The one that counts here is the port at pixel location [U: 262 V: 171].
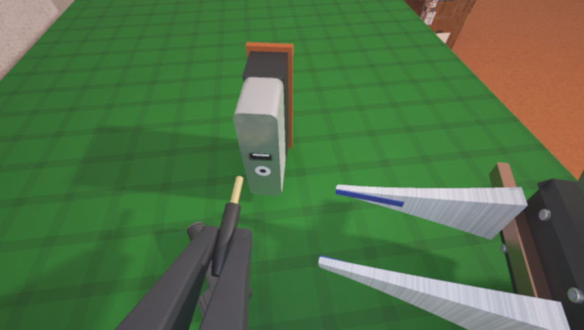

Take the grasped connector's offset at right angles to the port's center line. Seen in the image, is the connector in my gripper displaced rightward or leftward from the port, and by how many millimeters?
Leftward, 12.5 mm
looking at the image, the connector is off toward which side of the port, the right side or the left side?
the left side
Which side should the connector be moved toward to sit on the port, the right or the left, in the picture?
right
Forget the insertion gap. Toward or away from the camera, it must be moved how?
Away from the camera
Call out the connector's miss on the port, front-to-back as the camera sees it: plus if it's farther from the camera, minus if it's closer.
-11.3 mm
